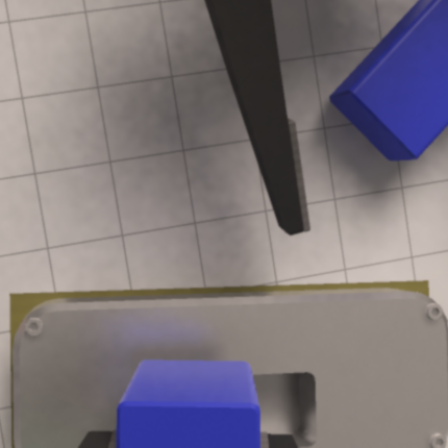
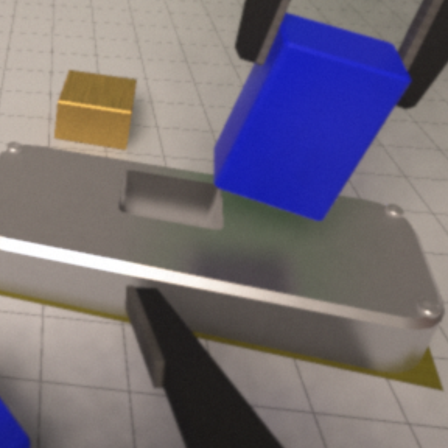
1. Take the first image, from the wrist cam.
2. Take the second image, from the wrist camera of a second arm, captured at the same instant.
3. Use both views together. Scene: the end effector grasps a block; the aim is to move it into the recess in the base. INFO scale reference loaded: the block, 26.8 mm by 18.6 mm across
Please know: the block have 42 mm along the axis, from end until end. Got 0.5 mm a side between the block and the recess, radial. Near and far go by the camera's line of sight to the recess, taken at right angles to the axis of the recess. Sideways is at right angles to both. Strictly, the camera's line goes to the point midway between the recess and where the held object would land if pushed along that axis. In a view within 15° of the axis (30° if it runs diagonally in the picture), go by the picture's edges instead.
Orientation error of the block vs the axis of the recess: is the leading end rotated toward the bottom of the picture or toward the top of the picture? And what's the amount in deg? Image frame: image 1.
up, 2.0°
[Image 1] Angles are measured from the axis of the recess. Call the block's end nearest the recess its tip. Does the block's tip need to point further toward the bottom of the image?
Yes
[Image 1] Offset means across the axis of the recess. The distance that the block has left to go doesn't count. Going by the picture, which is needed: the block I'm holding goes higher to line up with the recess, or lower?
lower
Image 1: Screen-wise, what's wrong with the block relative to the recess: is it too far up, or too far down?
It's too far up on the screen.
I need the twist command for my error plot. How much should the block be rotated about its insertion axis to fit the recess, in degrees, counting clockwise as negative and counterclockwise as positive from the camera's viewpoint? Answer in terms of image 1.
1.5°
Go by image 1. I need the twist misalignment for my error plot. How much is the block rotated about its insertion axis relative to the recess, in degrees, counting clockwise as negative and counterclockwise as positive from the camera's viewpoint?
-1.5°
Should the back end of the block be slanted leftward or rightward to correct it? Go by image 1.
It should be slanted rightward.
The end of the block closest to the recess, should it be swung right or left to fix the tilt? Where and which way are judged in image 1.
It should be swung left.
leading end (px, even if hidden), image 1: (194, 399)
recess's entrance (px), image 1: (264, 411)
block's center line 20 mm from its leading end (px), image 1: (191, 421)
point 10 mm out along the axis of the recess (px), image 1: (274, 420)
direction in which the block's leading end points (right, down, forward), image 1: [0.03, 0.00, 1.00]
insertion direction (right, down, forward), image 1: [-0.15, 0.04, 0.99]
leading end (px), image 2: (264, 184)
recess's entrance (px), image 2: (170, 198)
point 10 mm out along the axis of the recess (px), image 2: (176, 170)
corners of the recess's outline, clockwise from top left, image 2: (123, 168), (221, 185), (223, 231), (117, 212)
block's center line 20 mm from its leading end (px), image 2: (299, 121)
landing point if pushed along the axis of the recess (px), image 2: (251, 230)
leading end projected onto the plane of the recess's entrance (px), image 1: (185, 386)
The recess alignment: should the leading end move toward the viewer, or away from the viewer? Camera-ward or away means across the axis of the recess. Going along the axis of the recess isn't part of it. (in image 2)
away
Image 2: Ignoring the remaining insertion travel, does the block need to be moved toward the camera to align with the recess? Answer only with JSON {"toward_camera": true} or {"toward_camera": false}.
{"toward_camera": false}
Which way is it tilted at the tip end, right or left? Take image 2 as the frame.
left
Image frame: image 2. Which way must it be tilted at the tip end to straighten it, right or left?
right
